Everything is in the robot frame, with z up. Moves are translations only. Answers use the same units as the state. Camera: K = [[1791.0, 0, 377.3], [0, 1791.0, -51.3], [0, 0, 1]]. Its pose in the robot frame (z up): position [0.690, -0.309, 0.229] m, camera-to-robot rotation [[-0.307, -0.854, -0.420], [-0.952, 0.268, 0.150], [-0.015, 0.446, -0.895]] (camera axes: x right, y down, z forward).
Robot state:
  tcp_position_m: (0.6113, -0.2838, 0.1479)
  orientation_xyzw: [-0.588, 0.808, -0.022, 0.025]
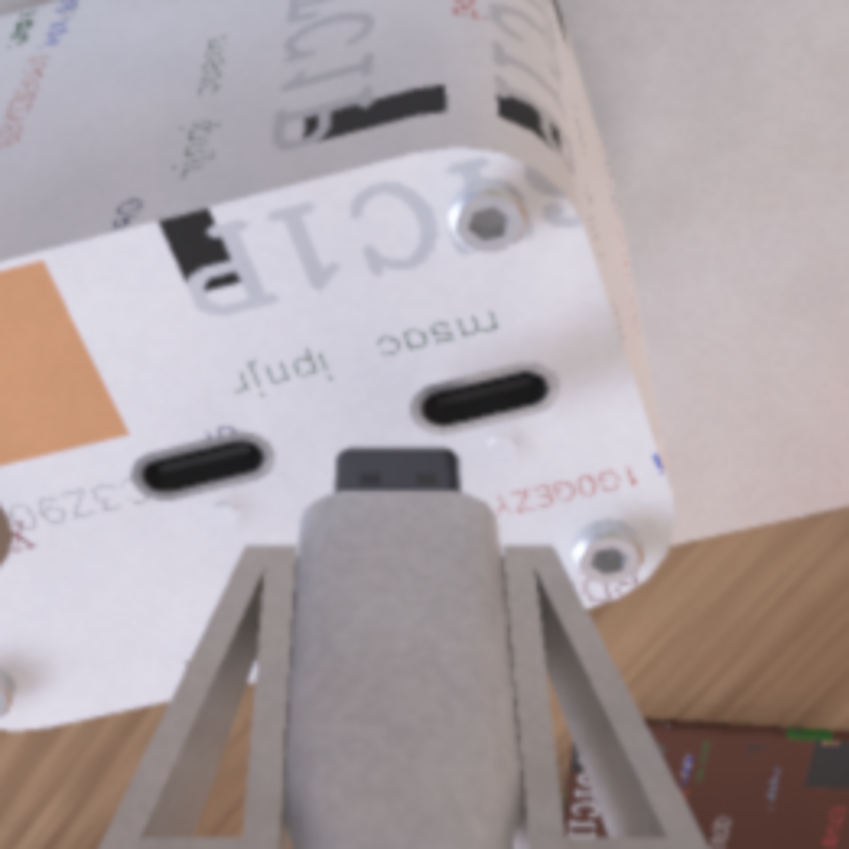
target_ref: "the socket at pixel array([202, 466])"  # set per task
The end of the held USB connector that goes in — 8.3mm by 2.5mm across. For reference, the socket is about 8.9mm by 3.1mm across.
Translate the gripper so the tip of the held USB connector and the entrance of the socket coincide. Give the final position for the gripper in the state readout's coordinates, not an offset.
(0.6115, -0.2697, 0.1442)

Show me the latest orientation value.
[-0.588, 0.808, -0.022, 0.025]

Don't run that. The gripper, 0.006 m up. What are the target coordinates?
(0.6113, -0.2838, 0.1539)
